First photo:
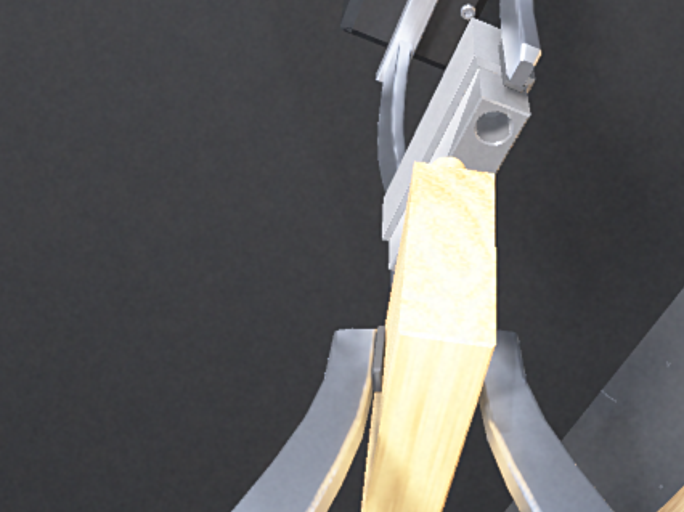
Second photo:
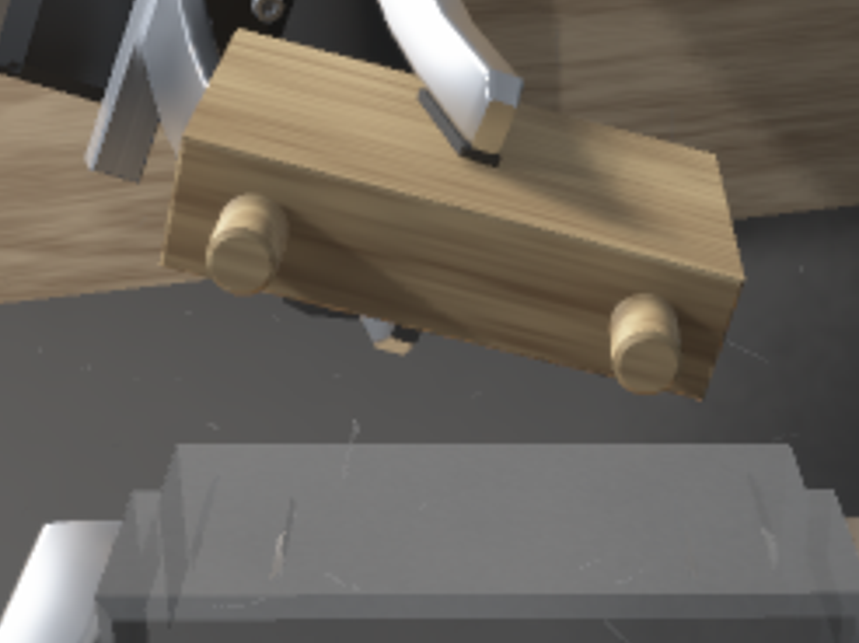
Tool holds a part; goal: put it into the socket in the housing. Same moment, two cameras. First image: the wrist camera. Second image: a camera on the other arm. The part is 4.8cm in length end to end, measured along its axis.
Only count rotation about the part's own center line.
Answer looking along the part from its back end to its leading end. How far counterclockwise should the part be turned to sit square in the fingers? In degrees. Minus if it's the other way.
9
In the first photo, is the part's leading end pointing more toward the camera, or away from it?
Away
